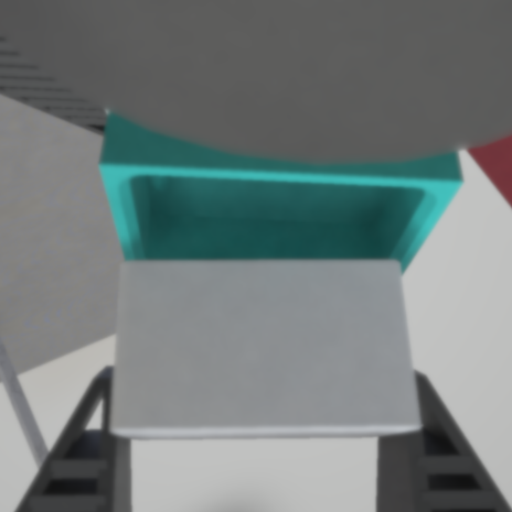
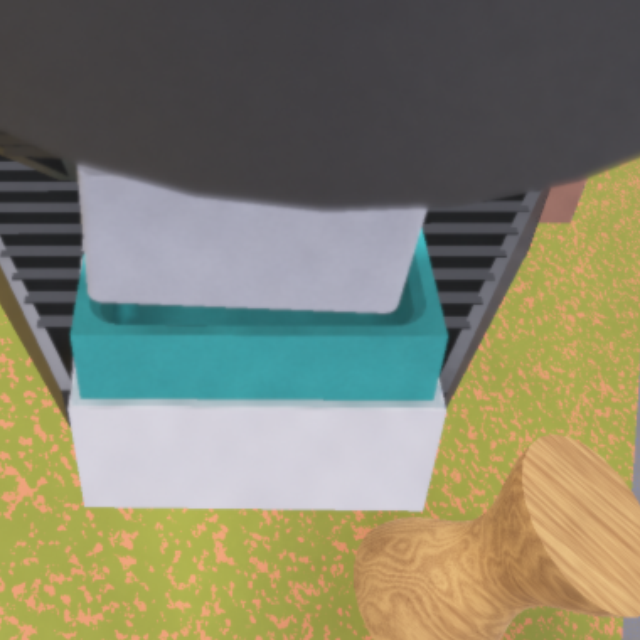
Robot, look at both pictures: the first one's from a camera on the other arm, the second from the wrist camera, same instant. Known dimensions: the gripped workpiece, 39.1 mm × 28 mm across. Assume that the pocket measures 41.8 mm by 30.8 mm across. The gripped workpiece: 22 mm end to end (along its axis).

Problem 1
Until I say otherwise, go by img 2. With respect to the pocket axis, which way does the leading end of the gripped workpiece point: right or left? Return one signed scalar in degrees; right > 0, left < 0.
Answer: -3
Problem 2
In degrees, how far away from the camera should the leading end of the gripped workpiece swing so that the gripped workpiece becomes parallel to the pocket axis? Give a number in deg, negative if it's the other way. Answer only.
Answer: -7
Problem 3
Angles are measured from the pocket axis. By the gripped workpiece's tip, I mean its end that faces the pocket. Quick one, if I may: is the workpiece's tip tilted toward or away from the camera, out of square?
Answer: Away
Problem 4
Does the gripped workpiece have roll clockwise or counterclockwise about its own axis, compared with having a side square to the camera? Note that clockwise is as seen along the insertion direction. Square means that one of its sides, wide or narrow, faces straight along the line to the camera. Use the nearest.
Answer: counterclockwise
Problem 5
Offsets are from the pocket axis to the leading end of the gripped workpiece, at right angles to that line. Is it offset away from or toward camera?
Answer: Toward
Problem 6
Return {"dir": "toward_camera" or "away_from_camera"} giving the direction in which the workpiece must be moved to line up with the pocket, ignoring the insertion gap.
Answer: {"dir": "away_from_camera"}
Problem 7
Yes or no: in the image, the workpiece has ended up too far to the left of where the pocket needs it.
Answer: Yes
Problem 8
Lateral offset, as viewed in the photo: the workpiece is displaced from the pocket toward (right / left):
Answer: Left
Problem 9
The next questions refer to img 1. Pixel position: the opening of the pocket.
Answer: (269, 237)
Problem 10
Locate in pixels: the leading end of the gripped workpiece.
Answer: (255, 286)
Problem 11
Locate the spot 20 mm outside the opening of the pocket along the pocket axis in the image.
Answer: (268, 364)
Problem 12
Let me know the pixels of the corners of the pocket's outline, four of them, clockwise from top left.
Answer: (125, 178), (432, 193), (380, 282), (145, 271)
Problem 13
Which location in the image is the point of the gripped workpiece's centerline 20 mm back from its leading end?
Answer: (259, 421)
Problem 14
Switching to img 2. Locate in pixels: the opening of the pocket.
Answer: (254, 241)
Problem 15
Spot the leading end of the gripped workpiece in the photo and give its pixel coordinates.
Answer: (241, 226)
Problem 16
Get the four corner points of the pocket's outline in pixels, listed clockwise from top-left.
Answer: (117, 177), (388, 176), (419, 318), (97, 317)
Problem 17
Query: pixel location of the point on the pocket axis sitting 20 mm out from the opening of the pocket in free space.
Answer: (257, 123)
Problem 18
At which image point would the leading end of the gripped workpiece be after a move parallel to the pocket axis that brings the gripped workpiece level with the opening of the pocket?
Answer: (241, 262)
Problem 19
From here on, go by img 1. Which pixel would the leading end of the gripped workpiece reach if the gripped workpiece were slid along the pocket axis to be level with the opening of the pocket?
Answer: (255, 249)
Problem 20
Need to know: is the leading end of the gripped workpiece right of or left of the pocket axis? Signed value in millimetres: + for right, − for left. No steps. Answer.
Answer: -2
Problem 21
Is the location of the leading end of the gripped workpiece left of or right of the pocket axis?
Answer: left
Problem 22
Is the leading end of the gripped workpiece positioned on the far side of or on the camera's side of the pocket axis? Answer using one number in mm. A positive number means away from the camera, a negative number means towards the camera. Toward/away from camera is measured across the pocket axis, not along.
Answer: 4
